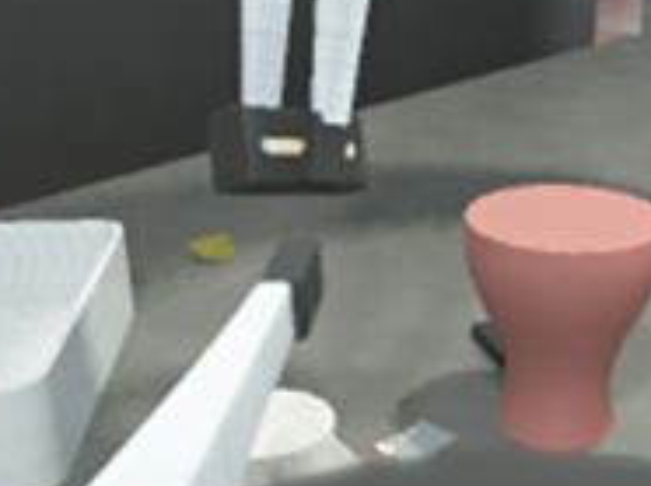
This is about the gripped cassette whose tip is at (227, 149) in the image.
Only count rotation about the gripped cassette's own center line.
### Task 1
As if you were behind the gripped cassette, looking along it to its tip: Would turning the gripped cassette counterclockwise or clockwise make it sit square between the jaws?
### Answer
Counterclockwise
